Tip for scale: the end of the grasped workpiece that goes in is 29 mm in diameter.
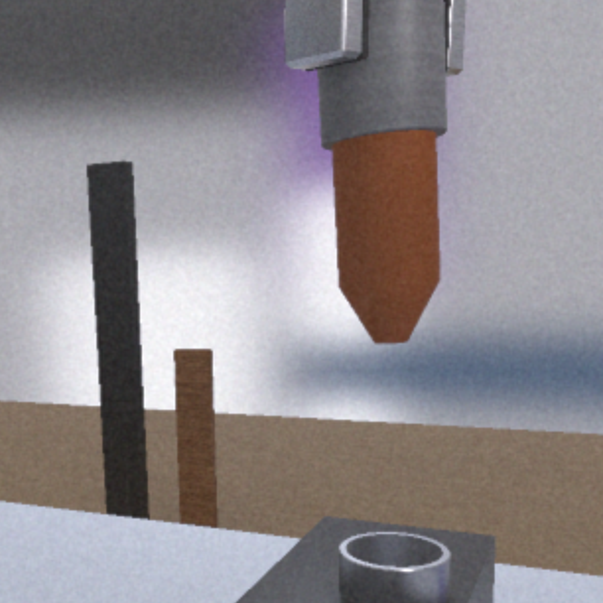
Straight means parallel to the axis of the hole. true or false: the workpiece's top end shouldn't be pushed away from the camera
true

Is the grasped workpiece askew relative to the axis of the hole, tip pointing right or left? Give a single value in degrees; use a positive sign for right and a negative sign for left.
3

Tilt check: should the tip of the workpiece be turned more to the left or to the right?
left

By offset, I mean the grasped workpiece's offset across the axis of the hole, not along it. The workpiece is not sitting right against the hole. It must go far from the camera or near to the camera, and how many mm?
Far from the camera, by 3.9 mm.

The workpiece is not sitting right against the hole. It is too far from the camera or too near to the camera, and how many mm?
Too near to the camera, by 3.9 mm.
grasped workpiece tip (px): (391, 342)
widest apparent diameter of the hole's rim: 97 px
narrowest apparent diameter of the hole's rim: 33 px
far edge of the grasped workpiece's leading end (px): (391, 341)
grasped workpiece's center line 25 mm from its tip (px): (387, 257)
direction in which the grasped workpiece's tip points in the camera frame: [0.08, 0.98, 0.15]
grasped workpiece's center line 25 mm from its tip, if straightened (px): (392, 256)
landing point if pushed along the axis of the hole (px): (388, 553)
